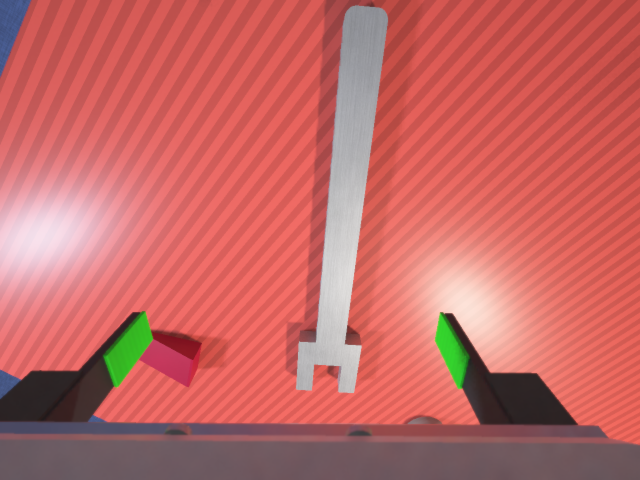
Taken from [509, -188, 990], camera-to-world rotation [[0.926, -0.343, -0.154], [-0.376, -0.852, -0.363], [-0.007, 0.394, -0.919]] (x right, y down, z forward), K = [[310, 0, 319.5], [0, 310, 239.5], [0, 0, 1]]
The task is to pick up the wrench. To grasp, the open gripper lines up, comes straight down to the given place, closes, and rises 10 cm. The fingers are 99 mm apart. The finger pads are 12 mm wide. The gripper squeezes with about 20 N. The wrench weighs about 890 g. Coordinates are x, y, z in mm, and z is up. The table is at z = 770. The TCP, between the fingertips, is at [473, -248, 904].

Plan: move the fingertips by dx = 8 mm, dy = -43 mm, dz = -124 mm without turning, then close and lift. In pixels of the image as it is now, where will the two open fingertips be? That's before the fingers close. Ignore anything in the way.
[274, 259] and [404, 259]

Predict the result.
It's held firmly, and lifts cleanly.
